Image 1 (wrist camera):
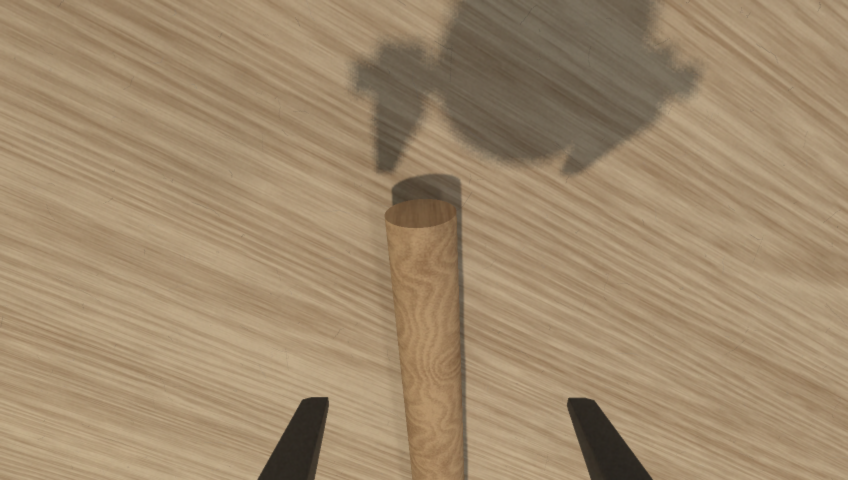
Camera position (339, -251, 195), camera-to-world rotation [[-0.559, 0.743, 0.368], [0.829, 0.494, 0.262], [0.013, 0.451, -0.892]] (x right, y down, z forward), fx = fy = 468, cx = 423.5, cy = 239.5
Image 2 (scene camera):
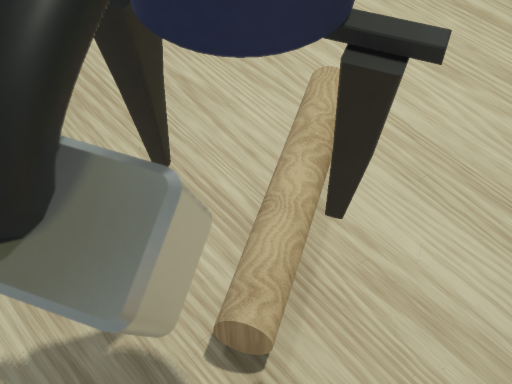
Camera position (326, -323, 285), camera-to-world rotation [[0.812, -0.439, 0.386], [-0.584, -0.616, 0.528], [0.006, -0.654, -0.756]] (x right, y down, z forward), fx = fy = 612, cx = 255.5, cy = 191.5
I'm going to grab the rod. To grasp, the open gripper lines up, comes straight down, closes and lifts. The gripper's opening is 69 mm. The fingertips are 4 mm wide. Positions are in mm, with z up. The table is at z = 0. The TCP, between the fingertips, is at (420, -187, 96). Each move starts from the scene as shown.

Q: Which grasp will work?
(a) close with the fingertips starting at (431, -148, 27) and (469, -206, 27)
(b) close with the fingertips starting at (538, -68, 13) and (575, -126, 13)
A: (b)

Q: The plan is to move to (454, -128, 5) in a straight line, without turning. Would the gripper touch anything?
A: Yes.

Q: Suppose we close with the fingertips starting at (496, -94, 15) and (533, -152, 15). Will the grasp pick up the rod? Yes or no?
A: Yes

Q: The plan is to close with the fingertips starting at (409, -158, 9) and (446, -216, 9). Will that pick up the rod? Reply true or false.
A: true

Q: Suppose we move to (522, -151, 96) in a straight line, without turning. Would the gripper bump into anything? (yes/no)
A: no

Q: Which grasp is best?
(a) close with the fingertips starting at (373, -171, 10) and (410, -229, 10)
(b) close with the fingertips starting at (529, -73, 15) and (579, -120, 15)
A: (b)
